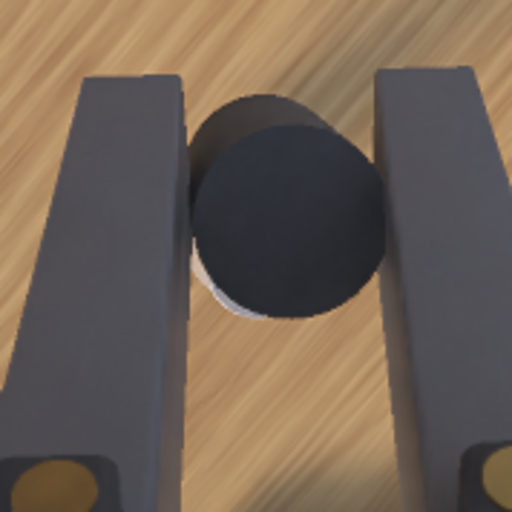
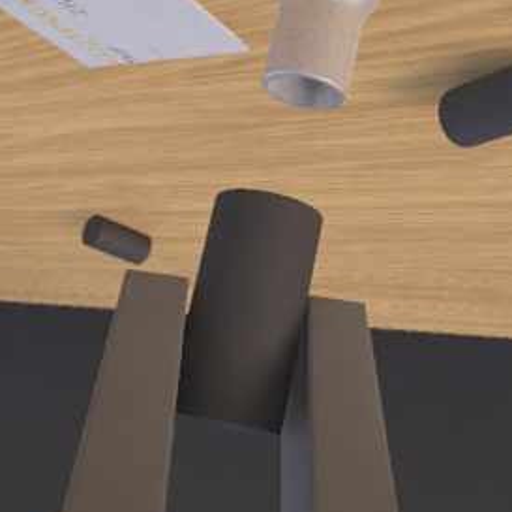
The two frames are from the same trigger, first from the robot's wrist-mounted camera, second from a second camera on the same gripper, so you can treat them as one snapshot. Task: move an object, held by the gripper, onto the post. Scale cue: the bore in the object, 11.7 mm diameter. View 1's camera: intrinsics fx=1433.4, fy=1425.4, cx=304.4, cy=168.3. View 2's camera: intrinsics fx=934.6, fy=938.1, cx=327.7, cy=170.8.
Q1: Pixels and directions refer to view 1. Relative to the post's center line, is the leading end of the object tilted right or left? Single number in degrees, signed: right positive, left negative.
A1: 0
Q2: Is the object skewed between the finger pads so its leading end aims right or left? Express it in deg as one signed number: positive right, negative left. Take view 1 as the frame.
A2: -5
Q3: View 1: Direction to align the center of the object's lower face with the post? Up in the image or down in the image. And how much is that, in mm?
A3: Down, 12 mm
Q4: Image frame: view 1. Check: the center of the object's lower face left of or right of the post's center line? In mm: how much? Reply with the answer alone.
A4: Left, 1 mm
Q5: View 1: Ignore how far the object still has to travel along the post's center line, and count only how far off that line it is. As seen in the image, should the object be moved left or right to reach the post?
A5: Right
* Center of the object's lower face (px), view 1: (262, 171)
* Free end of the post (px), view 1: (259, 267)
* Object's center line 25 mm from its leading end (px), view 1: (288, 215)
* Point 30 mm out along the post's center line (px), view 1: (289, 342)
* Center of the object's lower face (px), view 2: (269, 207)
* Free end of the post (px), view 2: (303, 92)
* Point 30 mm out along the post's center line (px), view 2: (251, 329)
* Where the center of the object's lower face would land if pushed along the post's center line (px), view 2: (288, 123)
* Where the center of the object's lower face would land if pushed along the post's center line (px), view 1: (252, 155)
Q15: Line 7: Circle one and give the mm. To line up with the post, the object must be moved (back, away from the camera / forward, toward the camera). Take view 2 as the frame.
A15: Forward, toward the camera, 12 mm
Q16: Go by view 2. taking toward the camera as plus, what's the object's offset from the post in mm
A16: -12 mm
